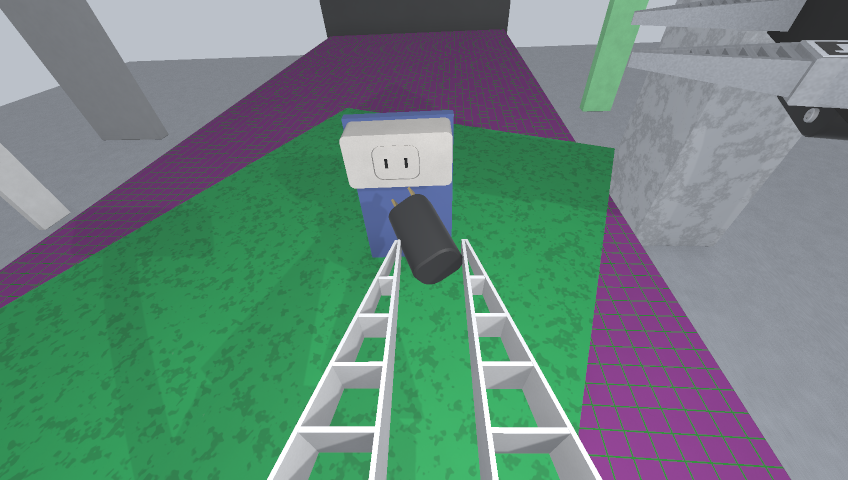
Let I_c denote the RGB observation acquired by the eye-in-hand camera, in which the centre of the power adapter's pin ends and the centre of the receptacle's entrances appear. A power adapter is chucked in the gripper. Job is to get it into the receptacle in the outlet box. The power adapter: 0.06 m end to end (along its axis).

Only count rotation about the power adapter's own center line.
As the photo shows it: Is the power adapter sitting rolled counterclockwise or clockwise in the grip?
counterclockwise

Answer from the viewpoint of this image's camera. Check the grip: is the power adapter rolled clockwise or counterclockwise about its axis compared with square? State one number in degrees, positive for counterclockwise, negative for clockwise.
28

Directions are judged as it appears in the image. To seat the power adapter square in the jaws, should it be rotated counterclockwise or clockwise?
clockwise

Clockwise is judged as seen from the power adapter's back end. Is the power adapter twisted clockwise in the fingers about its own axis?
no

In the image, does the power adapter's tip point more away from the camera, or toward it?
away
